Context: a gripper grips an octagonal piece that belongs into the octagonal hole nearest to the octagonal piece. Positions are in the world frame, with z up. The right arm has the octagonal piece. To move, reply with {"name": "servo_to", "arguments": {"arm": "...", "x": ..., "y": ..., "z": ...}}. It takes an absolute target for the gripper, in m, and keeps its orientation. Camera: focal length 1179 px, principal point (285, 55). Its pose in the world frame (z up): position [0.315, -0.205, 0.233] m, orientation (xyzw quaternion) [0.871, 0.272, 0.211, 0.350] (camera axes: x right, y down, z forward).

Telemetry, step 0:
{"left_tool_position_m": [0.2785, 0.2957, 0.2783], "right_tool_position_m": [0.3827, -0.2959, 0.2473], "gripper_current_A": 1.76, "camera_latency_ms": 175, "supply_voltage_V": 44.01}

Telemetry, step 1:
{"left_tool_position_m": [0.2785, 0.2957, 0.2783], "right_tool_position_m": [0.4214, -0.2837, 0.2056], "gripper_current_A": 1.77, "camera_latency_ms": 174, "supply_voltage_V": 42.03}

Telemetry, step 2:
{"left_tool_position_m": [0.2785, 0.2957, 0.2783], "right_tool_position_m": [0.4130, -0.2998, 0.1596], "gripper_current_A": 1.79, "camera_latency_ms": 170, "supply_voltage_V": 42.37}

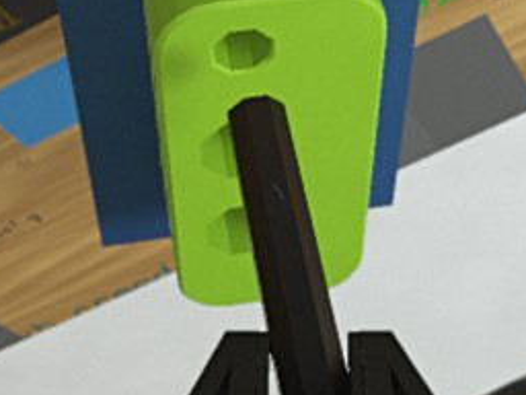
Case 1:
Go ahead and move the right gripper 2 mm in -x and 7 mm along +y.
{"name": "servo_to", "arguments": {"arm": "right", "x": 0.4110, "y": -0.2928, "z": 0.1596}}
